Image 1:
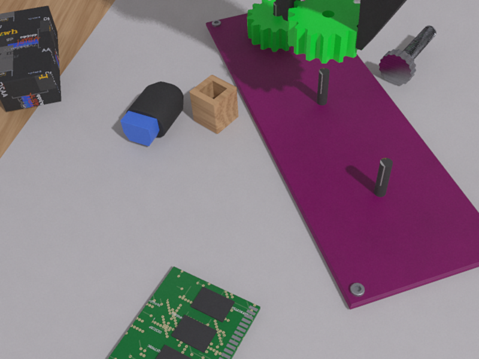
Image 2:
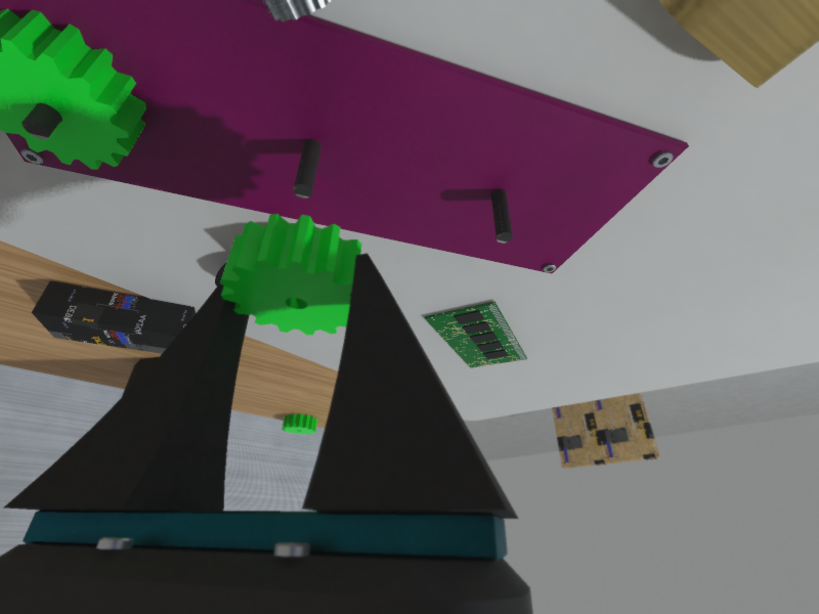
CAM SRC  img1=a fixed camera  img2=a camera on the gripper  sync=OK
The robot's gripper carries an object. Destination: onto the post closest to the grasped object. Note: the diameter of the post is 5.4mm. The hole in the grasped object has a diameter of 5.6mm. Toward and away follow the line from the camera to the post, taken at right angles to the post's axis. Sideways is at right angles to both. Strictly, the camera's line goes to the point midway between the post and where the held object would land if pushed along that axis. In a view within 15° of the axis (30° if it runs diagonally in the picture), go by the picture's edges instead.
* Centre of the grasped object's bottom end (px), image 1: (326, 39)
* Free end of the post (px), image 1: (324, 71)
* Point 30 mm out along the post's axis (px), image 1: (328, 19)
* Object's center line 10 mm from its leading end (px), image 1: (327, 20)
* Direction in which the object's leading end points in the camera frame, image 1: [0.05, 0.65, 0.76]
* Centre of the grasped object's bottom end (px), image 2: (304, 261)
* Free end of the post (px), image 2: (302, 191)
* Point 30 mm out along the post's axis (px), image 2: (283, 275)
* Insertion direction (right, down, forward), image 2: [0.02, -0.86, 0.51]
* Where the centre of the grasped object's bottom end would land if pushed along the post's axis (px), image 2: (316, 200)
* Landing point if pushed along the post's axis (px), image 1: (323, 77)
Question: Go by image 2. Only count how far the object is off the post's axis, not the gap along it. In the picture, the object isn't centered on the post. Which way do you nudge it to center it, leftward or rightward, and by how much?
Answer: Leftward, 4 mm
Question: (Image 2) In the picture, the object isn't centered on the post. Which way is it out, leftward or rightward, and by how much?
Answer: Rightward, 4 mm
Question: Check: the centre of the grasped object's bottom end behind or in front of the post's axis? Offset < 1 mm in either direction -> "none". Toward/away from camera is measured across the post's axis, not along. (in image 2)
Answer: Behind
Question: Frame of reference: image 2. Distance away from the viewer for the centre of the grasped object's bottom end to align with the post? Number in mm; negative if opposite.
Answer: -2
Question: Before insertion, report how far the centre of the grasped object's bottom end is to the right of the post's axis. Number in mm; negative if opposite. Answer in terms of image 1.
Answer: 0
